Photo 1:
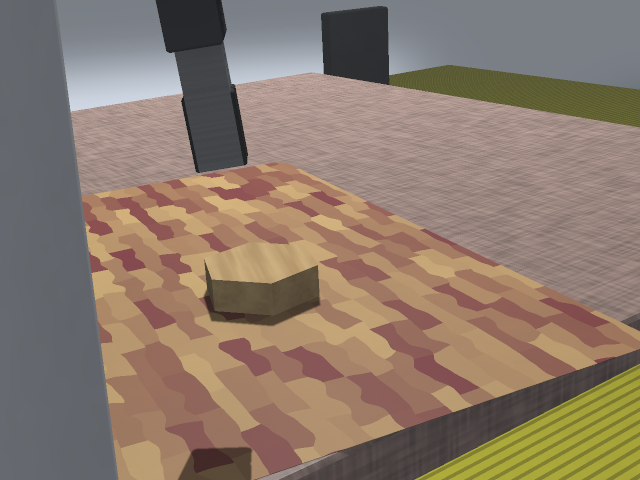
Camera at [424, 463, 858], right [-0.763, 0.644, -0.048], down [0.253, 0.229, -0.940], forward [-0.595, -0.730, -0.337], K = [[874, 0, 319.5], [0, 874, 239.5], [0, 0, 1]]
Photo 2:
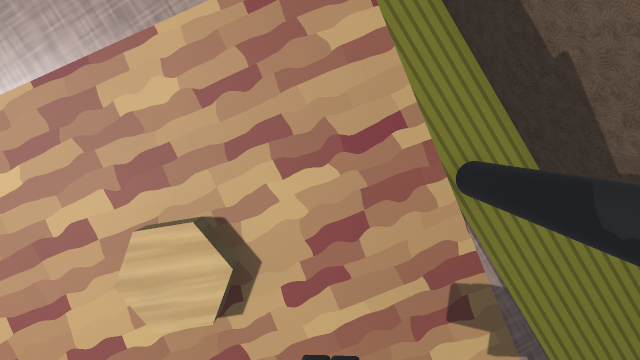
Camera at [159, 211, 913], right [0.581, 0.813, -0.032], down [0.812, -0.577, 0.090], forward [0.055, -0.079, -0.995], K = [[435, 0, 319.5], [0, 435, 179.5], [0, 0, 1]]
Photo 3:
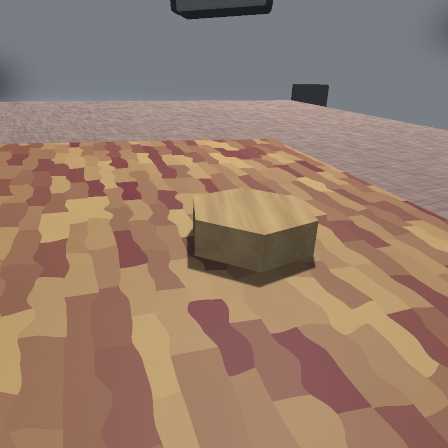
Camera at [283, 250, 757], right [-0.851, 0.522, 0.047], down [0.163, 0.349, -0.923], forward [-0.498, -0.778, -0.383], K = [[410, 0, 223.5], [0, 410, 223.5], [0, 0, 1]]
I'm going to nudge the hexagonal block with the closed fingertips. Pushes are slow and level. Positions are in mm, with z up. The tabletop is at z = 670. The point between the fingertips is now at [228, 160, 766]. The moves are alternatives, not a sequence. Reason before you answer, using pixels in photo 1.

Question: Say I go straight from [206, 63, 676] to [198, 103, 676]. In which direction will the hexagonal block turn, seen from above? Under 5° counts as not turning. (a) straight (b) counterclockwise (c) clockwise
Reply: Center of mass: [261, 276]
Path: [169, 283] to [222, 299]
Looking along the push, its line passes 30 mm right of the center of mass.
Pushing on the right turns it counterclockwise.
Answer: b

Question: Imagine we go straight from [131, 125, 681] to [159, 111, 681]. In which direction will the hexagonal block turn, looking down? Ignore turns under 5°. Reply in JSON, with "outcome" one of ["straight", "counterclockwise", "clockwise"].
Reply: Center of mass: [261, 276]
Path: [346, 267] to [289, 275]
Looking along the push, its line passes 8 mm left of the center of mass.
Pushing on the left turns it clockwise.
Answer: {"outcome": "clockwise"}

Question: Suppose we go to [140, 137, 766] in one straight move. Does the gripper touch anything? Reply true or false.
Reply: Path of the gripper's tip: [222, 163] to [342, 120]
Height above the table: 96 mm to 96 mm
Nothing is in the way.
Answer: false

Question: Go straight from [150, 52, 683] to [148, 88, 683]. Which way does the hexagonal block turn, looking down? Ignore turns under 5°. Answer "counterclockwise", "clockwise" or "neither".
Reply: Center of mass: [261, 276]
Path: [239, 241] to [279, 255]
Looking along the push, its line passes 22 mm left of the center of mass.
Pushing on the left turns it clockwise.
Answer: clockwise

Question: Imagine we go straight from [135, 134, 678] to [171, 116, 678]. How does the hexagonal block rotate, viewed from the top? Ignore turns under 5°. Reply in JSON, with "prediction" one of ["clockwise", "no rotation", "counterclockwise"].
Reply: Center of mass: [261, 276]
Path: [351, 278] to [278, 289]
Looking along the push, its line passes 17 mm left of the center of mass.
Pushing on the left turns it clockwise.
Answer: {"prediction": "clockwise"}

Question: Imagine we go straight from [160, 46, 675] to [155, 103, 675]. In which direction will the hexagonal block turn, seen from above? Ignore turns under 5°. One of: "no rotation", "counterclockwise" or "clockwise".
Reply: Center of mass: [261, 276]
Path: [222, 255] to [288, 278]
Looking along the push, its line passes 14 mm left of the center of mass.
Pushing on the left turns it clockwise.
Answer: clockwise

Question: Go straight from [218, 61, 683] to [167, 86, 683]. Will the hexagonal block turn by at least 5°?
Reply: Center of mass: [261, 276]
Path: [146, 277] to [251, 263]
Looking along the push, its line passes 11 mm left of the center of mass.
Pushing on the left turns it clockwise.
Answer: Yes
